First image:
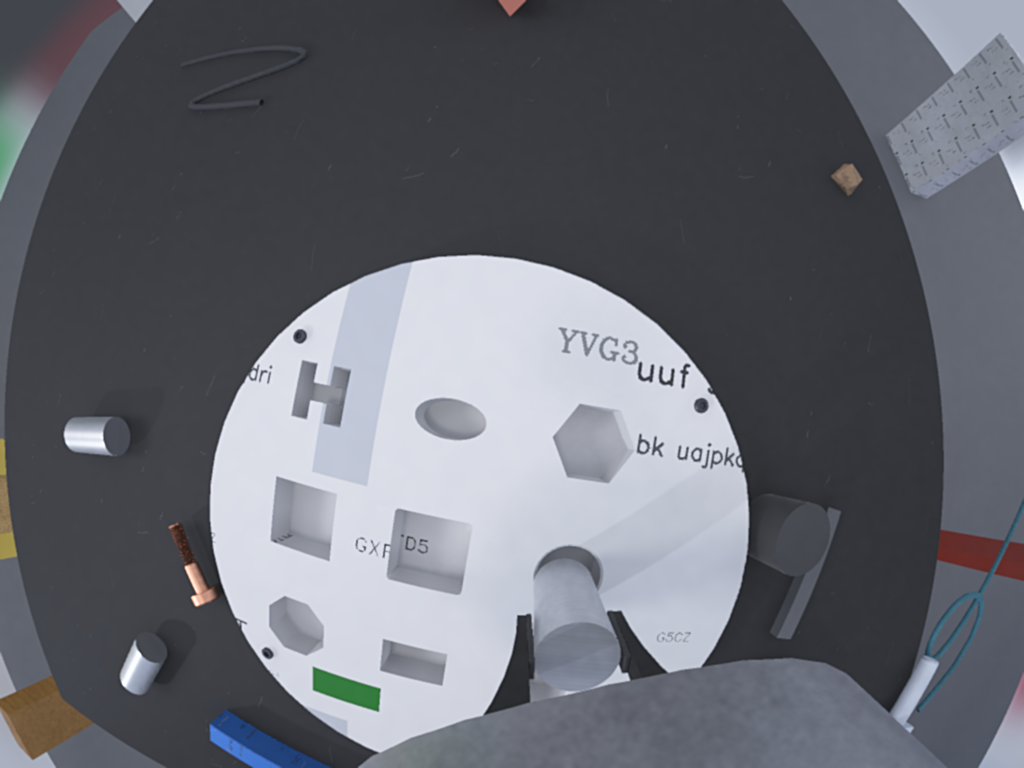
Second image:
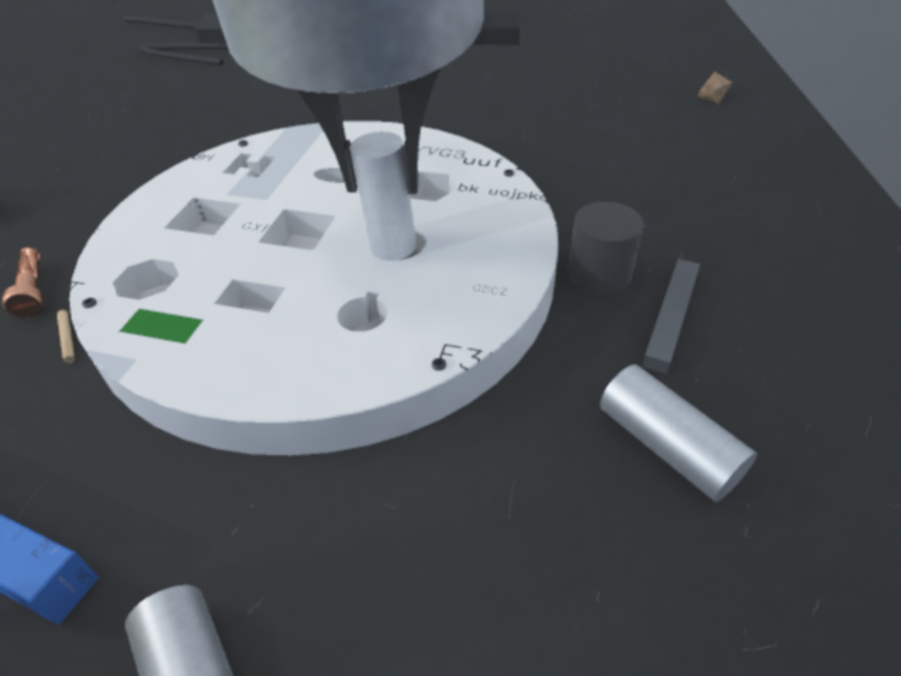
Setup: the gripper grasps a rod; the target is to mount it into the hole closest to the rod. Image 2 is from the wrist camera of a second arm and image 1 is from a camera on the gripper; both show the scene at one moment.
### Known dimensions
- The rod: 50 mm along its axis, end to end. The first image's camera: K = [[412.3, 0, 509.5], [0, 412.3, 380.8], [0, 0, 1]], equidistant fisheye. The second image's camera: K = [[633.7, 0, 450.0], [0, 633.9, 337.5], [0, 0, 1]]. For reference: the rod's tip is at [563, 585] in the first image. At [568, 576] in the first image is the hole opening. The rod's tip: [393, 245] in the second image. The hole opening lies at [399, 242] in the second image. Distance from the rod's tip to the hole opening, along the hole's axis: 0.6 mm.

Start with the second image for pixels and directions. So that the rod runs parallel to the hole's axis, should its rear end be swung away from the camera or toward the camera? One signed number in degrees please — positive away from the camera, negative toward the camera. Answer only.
0

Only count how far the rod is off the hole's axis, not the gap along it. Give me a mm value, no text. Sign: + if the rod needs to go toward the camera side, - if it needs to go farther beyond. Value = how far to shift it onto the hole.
-2.7

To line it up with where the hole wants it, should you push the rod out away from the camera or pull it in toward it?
Push out
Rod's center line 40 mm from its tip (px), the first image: [574, 640]
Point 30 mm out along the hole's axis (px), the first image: [582, 612]
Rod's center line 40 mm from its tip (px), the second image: [379, 166]
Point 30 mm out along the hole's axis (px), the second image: [392, 184]
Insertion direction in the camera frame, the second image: [0.03, 0.70, 0.71]
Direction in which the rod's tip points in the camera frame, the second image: [0.07, 0.70, 0.71]
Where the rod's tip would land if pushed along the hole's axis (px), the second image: [393, 247]
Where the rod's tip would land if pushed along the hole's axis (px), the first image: [562, 585]
